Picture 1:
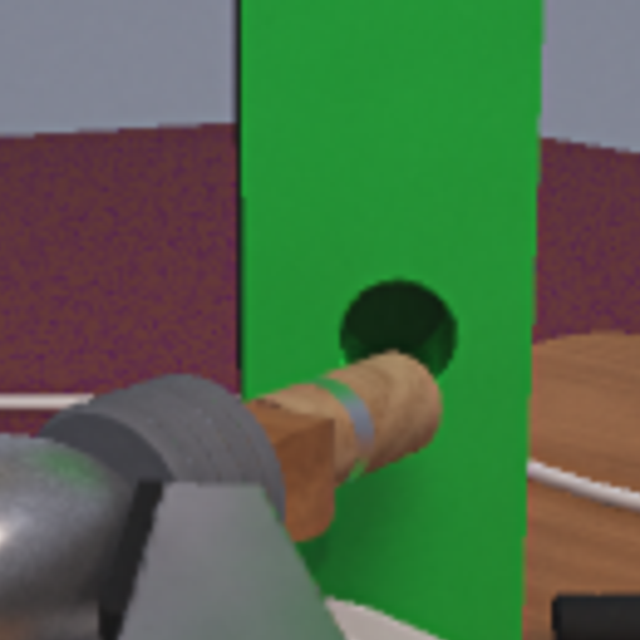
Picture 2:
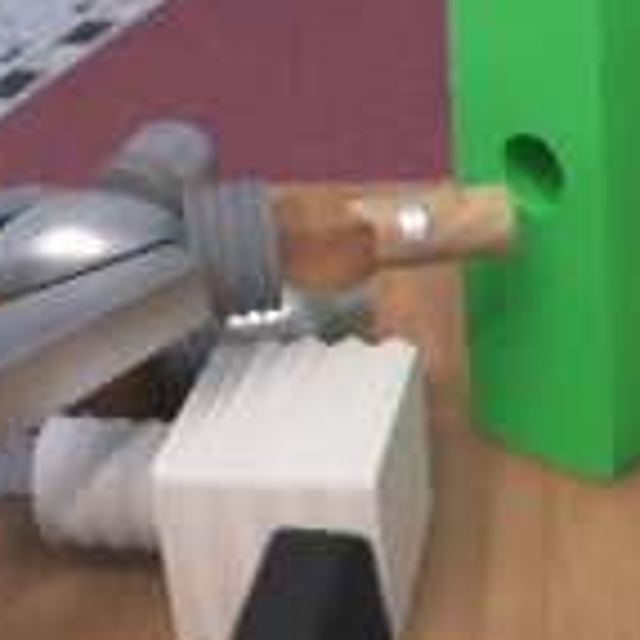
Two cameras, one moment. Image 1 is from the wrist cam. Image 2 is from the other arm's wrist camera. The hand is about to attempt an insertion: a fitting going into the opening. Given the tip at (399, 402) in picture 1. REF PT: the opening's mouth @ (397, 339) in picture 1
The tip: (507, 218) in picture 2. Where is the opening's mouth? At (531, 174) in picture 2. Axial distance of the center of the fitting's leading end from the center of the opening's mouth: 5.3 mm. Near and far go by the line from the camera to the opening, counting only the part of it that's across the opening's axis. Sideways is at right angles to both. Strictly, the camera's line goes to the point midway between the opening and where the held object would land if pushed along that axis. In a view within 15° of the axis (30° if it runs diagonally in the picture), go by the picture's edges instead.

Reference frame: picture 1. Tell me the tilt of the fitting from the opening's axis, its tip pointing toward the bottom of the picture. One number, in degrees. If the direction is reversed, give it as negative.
0
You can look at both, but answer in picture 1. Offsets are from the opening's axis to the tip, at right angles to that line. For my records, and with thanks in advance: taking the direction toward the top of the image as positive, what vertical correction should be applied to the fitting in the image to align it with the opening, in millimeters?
+5.2 mm
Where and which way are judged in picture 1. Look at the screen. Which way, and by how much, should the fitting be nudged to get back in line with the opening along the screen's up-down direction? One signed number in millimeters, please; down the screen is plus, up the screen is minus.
-5.2 mm
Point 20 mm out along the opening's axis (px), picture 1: (404, 387)
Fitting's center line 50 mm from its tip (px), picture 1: (65, 536)
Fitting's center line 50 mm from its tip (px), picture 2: (155, 257)
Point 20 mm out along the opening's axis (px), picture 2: (431, 214)
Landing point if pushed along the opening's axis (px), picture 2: (533, 208)
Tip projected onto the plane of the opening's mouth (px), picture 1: (397, 389)
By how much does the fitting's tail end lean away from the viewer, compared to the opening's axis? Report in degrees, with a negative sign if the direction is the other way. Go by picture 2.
30
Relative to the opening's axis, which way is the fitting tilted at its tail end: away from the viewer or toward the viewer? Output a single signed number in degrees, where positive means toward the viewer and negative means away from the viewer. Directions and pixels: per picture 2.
-30
